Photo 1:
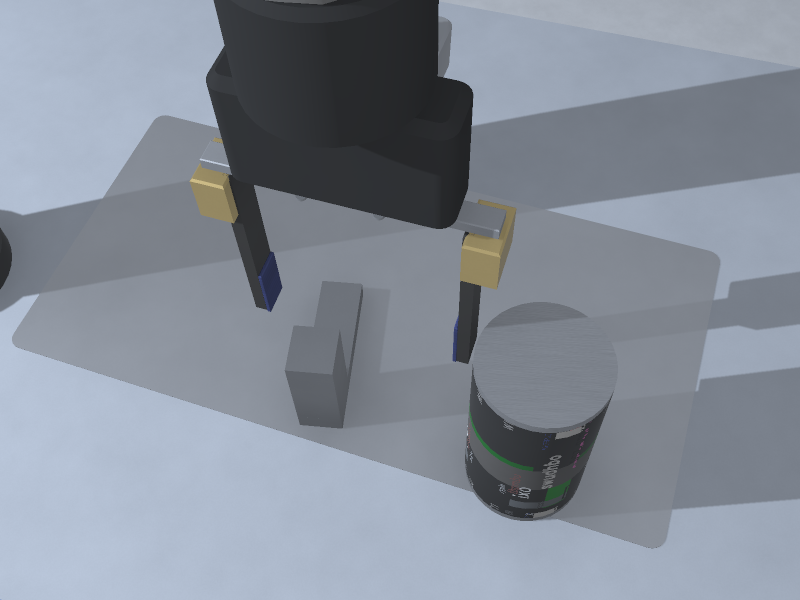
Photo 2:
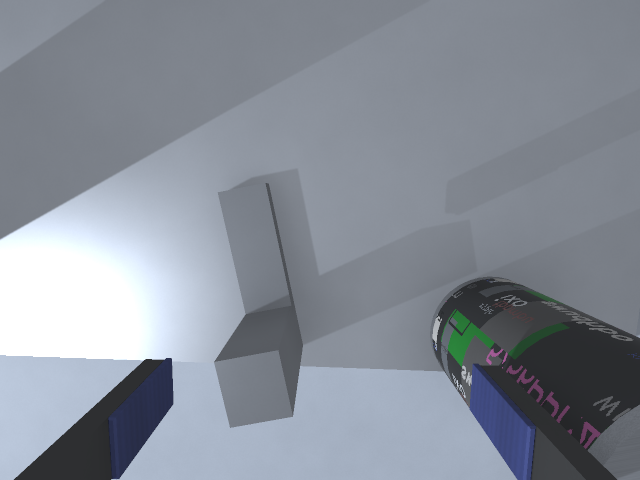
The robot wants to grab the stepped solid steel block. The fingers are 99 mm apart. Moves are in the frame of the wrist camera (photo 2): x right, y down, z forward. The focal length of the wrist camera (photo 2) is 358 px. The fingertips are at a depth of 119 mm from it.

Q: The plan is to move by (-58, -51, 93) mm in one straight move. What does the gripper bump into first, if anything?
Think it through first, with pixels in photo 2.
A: Path of the gripper's tip: (321, 383) to (222, 235)
Height above the table: 87 mm to -11 mm
After 107 mm, a finger hits the table at (319, 232).
Answer: The table
